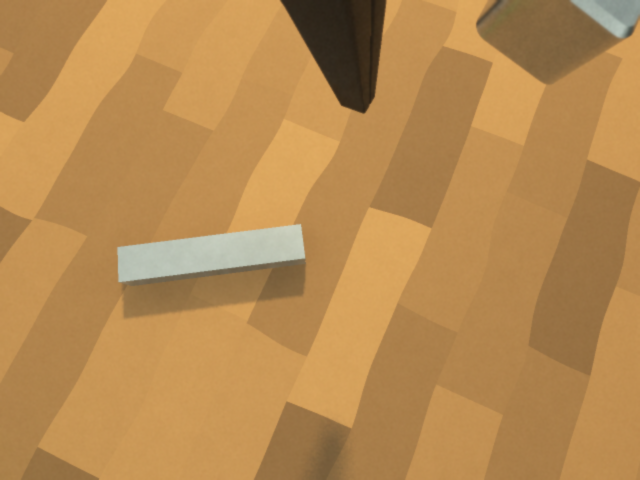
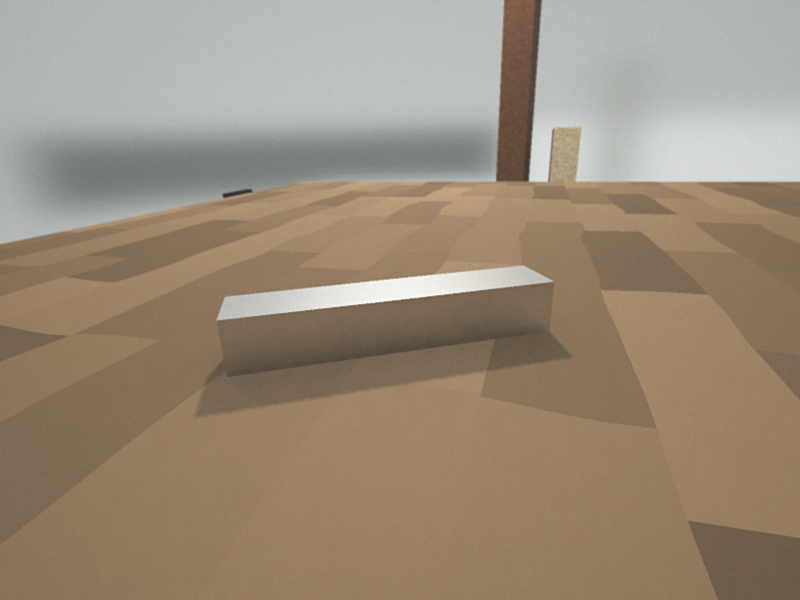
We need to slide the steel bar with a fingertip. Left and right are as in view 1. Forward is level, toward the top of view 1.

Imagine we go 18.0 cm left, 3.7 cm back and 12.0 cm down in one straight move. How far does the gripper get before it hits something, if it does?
All the way
